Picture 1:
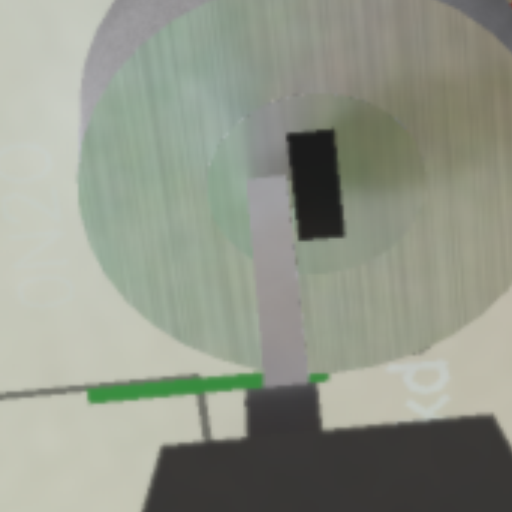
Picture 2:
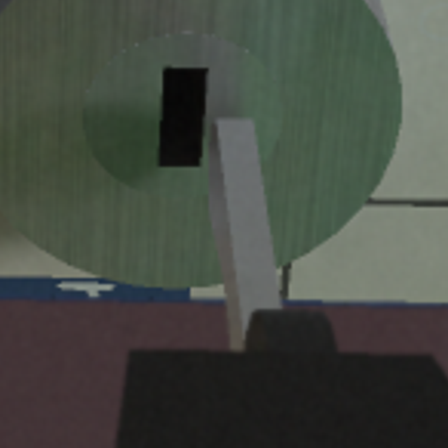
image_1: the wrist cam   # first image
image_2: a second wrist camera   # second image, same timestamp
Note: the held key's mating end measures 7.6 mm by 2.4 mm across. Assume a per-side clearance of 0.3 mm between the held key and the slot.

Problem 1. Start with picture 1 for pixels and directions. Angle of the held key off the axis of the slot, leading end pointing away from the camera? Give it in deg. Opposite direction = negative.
-1
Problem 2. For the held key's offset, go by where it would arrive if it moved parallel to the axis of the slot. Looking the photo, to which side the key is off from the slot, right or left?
Left
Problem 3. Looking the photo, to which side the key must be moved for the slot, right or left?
Right
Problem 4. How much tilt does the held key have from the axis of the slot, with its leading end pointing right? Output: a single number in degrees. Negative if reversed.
0
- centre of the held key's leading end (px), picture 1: [269, 199]
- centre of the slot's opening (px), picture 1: [316, 185]
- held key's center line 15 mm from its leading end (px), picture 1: [284, 355]
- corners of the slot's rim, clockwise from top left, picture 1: [285, 133], [334, 127], [345, 236], [298, 241]
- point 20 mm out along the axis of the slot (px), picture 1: [341, 393]
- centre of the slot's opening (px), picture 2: [182, 117]
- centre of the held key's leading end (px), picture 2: [227, 139]
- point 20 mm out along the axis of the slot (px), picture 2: [202, 313]
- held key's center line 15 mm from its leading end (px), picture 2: [246, 283]
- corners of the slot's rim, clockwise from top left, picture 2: [163, 66], [208, 67], [201, 166], [157, 165]
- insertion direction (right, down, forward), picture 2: [0.01, -0.50, 0.86]
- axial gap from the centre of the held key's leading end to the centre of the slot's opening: 0.17 cm
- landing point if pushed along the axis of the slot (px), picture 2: [225, 124]
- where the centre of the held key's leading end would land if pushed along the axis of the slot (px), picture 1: [268, 183]
